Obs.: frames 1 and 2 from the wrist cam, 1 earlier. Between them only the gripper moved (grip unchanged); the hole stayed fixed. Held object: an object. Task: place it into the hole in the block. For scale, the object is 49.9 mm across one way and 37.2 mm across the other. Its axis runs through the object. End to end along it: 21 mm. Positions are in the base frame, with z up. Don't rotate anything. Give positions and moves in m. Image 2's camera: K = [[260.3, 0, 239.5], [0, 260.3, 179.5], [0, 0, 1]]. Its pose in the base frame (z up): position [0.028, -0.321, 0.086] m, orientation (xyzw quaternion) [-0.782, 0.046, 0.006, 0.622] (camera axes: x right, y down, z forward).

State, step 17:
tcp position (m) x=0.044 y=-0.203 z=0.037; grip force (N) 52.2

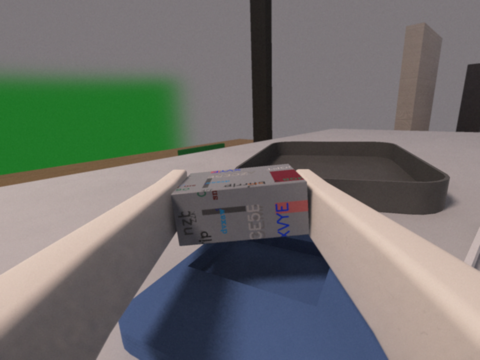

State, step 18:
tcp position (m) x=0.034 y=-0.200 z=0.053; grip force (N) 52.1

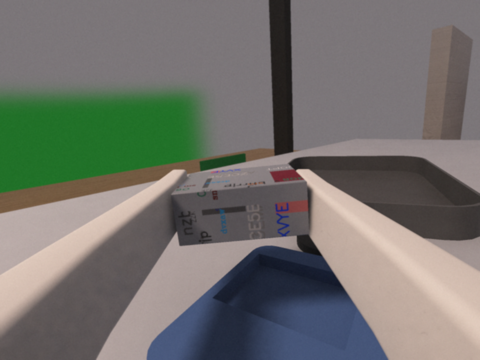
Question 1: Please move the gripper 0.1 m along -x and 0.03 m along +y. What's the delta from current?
x=-0.100 y=0.030 z=0.000
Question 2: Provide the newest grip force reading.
52.1 N
